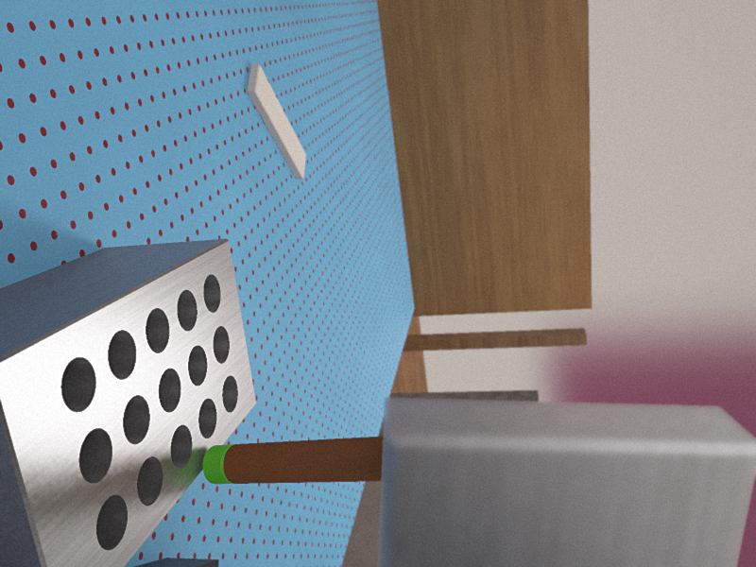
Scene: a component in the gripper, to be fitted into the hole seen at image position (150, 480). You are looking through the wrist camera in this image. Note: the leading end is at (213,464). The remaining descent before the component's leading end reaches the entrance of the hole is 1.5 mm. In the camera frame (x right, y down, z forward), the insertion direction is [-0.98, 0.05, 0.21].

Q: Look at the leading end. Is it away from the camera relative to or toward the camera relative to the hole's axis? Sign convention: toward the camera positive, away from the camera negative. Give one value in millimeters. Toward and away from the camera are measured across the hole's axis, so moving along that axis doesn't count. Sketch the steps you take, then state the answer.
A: Leading end at (213,464), hole at (150,480)
Gap along the axis ≈ 1.5 mm
Pushed straight in, it lands at (208,464)
Its miss has a component of 56.6 px away from the camera
Scale that way ≈ 1.83 px/mm
Offset = 56.6 / 1.83 = 30.9 mm
Answer: -30.9
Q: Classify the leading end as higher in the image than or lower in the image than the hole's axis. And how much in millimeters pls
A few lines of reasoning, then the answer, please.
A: Leading end at (213,464), hole at (150,480)
Gap along the axis ≈ 1.5 mm
Pushed straight in, it lands at (208,464)
Its miss has a component of 16.6 px up in the image
Scale that way ≈ 3.9 px/mm
Offset = 16.6 / 3.9 = 4.3 mm
Answer: higher, 4.3 mm
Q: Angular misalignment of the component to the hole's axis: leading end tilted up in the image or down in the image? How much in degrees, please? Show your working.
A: Leading end at (213,464)
50 mm back along its center line: (360,459)
If it were straight, that would be at (382,465)
The difference has a component of 4.7 px up in the image
At about 3.92 px/mm, that's 4.7 / 3.92 = 1.2 mm
Its rear end leans asin(1.2 / 50) = 1° that way, so its leading end points down in the image
Answer: down, 1 deg
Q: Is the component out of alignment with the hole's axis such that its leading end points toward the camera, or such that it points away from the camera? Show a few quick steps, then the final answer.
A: If it were straight, the component would be seen about 64° from end-on
It's seen about 47° from end-on
Its rear end leans 64 - 47 = 17° toward the camera, so its leading end points away from the camera
Answer: away
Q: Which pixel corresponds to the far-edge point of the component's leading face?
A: (224,464)
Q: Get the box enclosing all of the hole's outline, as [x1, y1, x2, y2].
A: [137, 456, 162, 505]
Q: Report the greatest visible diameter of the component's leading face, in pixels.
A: 32 px
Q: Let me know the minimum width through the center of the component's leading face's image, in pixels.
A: 22 px
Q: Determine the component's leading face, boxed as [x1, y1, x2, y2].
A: [202, 448, 224, 480]
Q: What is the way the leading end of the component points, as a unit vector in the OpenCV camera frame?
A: [-0.86, 0.16, 0.48]
